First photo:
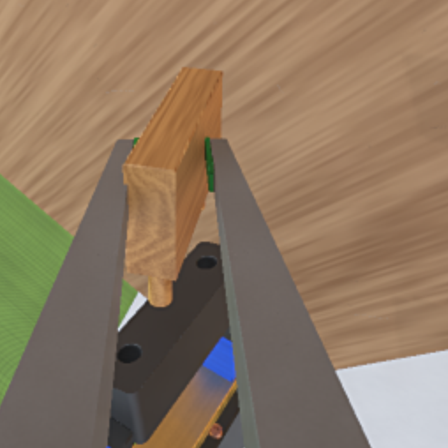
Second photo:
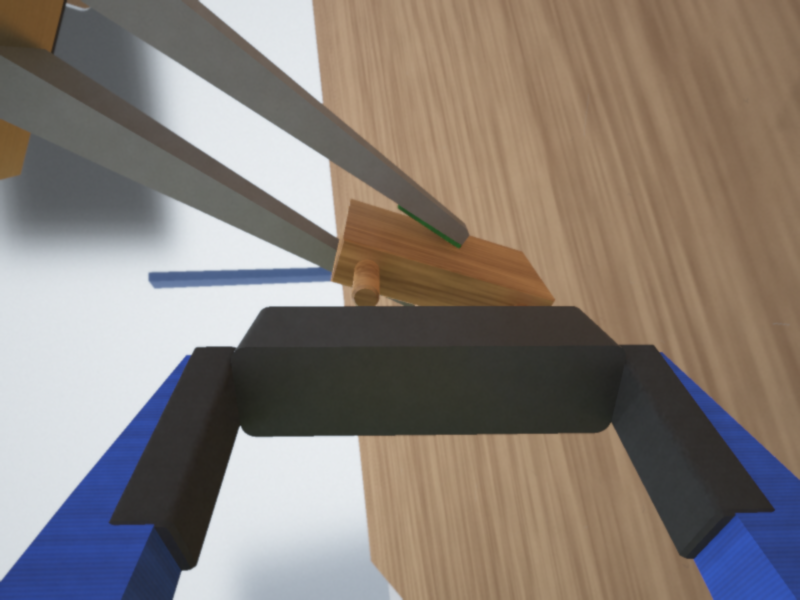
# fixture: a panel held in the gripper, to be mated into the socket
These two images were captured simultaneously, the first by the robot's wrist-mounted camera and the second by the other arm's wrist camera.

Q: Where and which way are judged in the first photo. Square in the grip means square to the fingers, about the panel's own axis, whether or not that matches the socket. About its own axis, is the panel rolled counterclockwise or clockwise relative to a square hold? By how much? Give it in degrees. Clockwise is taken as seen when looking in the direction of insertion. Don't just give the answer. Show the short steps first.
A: Across its leading end, its midline runs from [169, 248] to [189, 251]
Square in the fingers, that would run from [169, 249] to [189, 249]
So it's rolled about 15° clockwise
So: Clockwise, 15 degrees
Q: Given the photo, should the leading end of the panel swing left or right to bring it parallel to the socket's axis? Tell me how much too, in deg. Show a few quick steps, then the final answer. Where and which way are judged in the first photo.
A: Leading end at [179, 249]
30 mm back along its center line: [179, 159]
If it were straight, that would be at [165, 155]
The difference has a component of 13.0 px right
At about 3.71 px/mm, that's 13.0 / 3.71 = 3.5 mm
Its back end leans asin(3.5 / 30) = 7° that way, so its leading end points left
So: Right, 7 degrees
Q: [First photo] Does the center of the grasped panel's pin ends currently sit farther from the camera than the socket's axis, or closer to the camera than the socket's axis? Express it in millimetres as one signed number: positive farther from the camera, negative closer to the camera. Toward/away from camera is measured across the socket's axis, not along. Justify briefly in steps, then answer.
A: The first photo: leading end at [179, 249], socket at [171, 303]
The second photo: leading end at [453, 322], socket at [424, 349]
Let g be the gap along the axis, d the offset away from the first photo's camera, and s the offset to the right in the first photo
s ≈ 4.6 mm
In the first photo it looks 13.9 mm out along the axis: 0.78 g + 0.62 d - 0.01 s = 13.9
In the second photo it looks 4.8 mm out along the axis: 0.49 g - 0.66 d + 0.57 s = 4.8
Solving: g = 12.9 mm, d = 6.3 mm
So: 6.3
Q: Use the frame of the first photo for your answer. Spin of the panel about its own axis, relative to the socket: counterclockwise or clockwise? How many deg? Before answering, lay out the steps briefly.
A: Across its leading end, its midline runs from [169, 248] to [189, 251]
Matched to the socket, that would run from [170, 246] to [188, 253]
So it's rolled about 17° counterclockwise
So: Counterclockwise, 17 degrees
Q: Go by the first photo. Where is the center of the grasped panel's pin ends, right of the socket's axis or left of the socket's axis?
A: Right
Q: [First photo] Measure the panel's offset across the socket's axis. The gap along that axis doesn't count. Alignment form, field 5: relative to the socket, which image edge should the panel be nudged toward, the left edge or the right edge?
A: Left edge
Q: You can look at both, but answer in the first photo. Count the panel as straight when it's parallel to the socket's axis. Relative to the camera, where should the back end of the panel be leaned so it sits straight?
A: Away from the camera
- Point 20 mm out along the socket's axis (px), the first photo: [161, 243]
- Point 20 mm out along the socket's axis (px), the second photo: [416, 309]
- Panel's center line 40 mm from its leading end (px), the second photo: [434, 249]
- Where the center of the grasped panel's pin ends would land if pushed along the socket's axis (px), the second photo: [463, 349]
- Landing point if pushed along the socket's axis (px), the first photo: [185, 287]
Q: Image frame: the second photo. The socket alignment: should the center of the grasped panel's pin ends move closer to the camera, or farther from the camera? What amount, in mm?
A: Closer, 2.3 mm
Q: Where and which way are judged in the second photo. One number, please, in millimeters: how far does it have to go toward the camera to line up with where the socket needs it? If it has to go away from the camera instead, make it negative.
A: +2.3 mm
